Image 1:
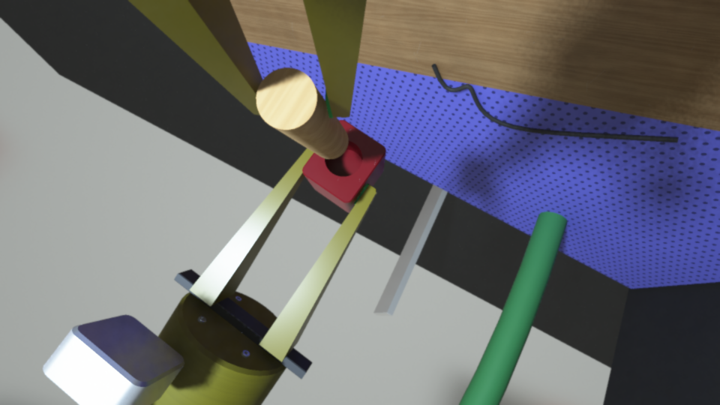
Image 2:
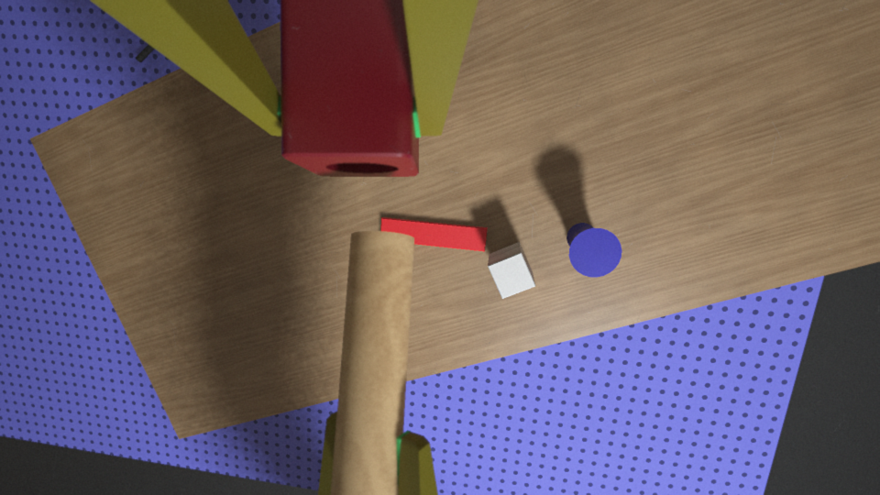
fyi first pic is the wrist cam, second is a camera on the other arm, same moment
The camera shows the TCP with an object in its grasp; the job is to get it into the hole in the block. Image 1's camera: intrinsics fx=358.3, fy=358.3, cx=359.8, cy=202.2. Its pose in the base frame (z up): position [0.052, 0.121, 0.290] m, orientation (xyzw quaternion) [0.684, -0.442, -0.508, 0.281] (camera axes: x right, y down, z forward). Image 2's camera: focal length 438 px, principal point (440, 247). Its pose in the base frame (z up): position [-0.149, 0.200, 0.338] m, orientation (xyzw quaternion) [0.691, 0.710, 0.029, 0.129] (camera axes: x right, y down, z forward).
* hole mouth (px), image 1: (343, 158)
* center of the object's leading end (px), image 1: (330, 140)
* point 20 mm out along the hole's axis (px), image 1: (340, 147)
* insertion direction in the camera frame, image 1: [0.03, 0.17, 0.98]
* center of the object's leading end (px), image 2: (383, 237)
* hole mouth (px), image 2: (362, 168)
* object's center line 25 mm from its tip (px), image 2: (377, 316)
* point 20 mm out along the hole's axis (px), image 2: (362, 231)
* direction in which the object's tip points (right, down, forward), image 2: [0.05, -0.99, 0.15]
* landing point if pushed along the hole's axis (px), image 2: (382, 168)
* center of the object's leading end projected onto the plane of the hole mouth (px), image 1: (334, 153)

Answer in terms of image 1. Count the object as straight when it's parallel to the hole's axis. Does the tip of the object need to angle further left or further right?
Further left

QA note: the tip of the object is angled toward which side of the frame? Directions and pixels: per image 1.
Right

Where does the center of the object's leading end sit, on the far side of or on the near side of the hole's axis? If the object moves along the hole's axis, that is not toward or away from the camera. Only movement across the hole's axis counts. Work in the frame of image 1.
far side

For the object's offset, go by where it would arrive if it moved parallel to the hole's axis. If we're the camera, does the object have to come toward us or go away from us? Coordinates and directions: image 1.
toward us

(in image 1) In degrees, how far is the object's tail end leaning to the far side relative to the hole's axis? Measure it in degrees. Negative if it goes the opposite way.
-9

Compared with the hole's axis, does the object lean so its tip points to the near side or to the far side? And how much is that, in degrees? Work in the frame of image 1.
9 deg to the far side

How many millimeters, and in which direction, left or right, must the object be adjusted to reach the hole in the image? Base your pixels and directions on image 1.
4.4 mm, right

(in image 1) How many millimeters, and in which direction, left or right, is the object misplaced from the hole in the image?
4.4 mm, left
